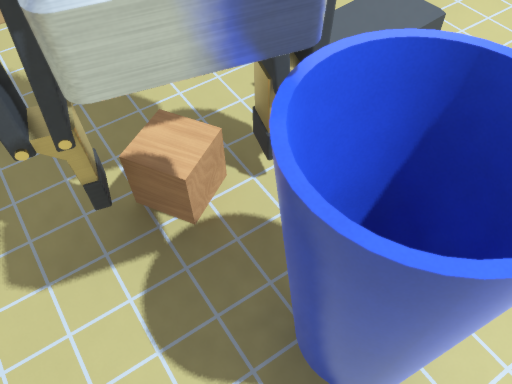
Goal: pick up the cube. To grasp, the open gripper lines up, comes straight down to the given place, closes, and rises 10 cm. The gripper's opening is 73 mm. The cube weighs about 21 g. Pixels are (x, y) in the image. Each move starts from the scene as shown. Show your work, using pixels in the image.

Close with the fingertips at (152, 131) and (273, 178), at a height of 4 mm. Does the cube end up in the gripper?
Way in: clear.
The fingers overlap it by 28 mm from their tips.
Width at the pads: 32 mm
Once gripped, the pads press on it head-on.
Weight: about 21 g
Center of mass: (177, 166), 16 mm horizontally from the middle of where it's gripped
The pads can hold that.
Answer: Yes

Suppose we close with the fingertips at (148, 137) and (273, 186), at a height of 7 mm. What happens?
Way in: clear.
The fingers overlap it by 26 mm from their tips.
Width at the pads: 33 mm
Once gripped, the pads press on it head-on.
Weight: about 21 g
Center of mass: (177, 166), 14 mm horizontally from the middle of where it's gripped
The pads can hold that.
Answer: It's held firmly, and lifts cleanly.

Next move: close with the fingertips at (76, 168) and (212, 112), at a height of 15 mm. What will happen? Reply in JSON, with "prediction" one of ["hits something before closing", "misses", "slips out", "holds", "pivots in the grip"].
Way in: clear.
The fingers overlap it by 18 mm from their tips.
They meet a corner or a slope.
That's too steep for friction to hold.
Answer: {"prediction": "slips out"}

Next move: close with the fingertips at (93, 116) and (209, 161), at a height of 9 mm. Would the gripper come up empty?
Way in: a finger hits the cube at (194, 143).
Answer: Yes.

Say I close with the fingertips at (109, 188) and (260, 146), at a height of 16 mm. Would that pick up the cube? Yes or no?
Way in: clear.
The fingers overlap it by 17 mm from their tips.
Width at the pads: 46 mm
Once gripped, the pads press on it head-on.
Weight: about 21 g
Center of mass: (177, 166), 1 mm horizontally from the middle of where it's gripped
The pads can hold that.
Answer: Yes

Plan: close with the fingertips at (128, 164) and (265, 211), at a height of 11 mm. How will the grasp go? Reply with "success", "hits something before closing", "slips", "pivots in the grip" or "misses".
Way in: a finger hits the cup at (338, 42).
Answer: hits something before closing

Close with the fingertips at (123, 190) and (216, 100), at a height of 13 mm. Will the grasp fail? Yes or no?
Way in: clear.
The fingers overlap it by 20 mm from their tips.
Width at the pads: 33 mm
Once gripped, the pads press on it head-on.
Weight: about 21 g
Center of mass: (177, 166), 14 mm horizontally from the middle of where it's gripped
The pads can hold that.
Answer: No

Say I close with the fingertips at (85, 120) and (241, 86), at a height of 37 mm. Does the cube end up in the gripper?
Way in: clear.
Between the pads: nothing. They close 4 mm short of it.
Answer: No.
